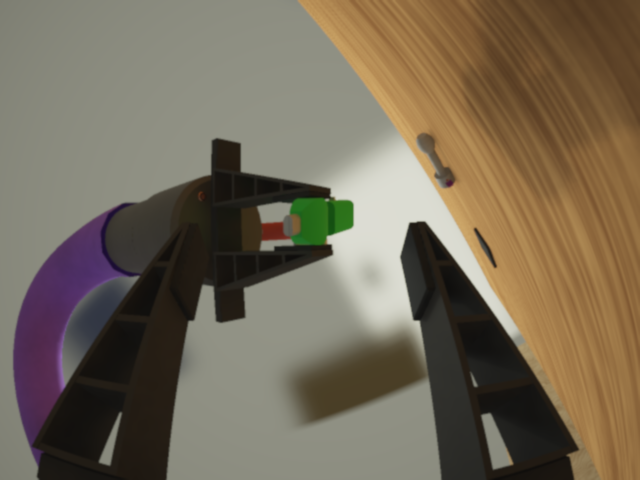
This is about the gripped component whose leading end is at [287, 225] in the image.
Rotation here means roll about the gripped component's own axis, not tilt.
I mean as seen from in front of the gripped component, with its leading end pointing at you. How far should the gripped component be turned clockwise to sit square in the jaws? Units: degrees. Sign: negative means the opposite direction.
-5
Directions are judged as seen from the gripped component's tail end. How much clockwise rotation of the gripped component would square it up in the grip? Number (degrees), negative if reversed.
5
